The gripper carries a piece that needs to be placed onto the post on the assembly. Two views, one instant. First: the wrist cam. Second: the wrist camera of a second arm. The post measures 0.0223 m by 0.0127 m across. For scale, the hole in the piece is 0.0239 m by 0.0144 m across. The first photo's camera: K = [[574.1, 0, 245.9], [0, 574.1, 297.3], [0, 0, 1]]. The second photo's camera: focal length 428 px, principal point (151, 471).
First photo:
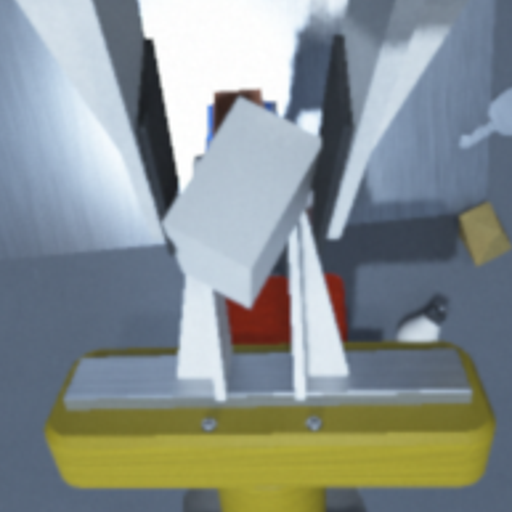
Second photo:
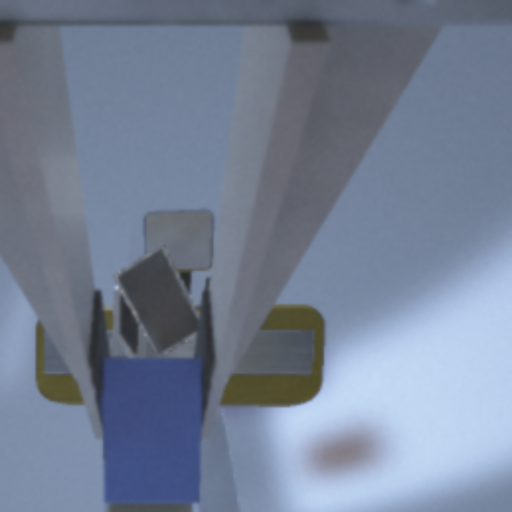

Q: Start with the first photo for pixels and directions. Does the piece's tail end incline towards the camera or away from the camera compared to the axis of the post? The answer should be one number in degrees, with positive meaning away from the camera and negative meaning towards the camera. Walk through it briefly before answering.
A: If it were straight, the piece would be seen about 24° from end-on
It's seen about 18° from end-on
Its tail end leans 24 - 18 = 6° towards the camera, so its leading end points away from the camera
Answer: -6
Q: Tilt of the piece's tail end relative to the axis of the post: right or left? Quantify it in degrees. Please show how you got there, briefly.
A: Leading end at (245, 240)
30 mm back along its center line: (244, 185)
If it were straight, that would be at (228, 171)
The difference has a component of 13.5 px right
At about 5.86 px/mm, that's 13.5 / 5.86 = 2.3 mm
Its tail end leans asin(2.3 / 30) = 4° that way, so its leading end points left
Answer: 4° right
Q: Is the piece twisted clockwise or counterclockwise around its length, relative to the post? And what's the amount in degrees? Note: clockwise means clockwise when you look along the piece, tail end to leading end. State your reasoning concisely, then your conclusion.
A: Across its leading end, its midline runs from (213, 223) to (278, 257)
Matched to the post, that would run from (208, 240) to (282, 240)
So it's rolled about 29° clockwise
Answer: 29° clockwise
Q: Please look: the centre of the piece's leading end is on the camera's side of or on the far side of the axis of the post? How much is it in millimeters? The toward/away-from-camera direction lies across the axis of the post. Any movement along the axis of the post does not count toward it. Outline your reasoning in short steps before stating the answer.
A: Leading end at (245, 240), post at (237, 126)
Gap along the axis ≈ 4.2 mm
Pushed straight on, it lands at (247, 247)
Its miss has a component of 120.2 px towards the camera
Scale that way ≈ 3.76 px/mm
Offset = 120.2 / 3.76 = 32.0 mm
Answer: 32.0 mm to the camera's side
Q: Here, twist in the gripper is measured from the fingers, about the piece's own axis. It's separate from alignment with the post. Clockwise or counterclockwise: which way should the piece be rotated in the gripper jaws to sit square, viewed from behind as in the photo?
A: Counterclockwise
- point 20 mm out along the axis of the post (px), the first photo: (226, 71)
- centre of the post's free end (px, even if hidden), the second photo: (151, 417)
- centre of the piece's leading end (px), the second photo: (160, 302)
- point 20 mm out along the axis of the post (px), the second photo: (151, 413)
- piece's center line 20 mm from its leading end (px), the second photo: (164, 307)
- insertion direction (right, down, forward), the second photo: [0.00, 0.20, -0.98]
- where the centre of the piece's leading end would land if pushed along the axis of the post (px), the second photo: (160, 300)
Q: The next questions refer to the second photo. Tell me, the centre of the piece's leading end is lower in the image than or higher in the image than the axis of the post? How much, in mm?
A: 32.1 mm higher
